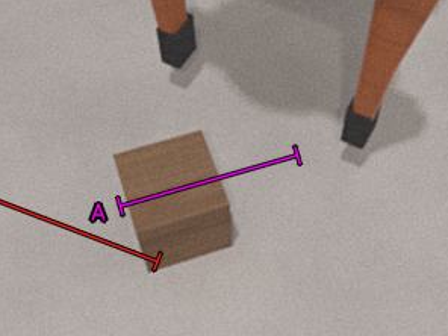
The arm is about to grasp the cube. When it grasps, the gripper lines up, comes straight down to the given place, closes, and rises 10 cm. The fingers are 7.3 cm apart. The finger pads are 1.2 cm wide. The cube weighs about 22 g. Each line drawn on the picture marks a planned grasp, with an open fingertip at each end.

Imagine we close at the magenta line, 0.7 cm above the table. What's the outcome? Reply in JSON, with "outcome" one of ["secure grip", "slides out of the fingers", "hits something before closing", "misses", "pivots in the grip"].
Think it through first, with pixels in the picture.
Open fingertips: (120, 206) and (297, 155)
Way in: clear.
The fingers overlap it by 2.6 cm from their tips.
Width at the pads: 3.4 cm
Once gripped, the pads press on it about 5° from head-on.
Weight: about 22 g
Center of mass: (174, 202), 1.0 cm horizontally from the middle of where it's gripped
The pads can hold that.
Answer: {"outcome": "secure grip"}
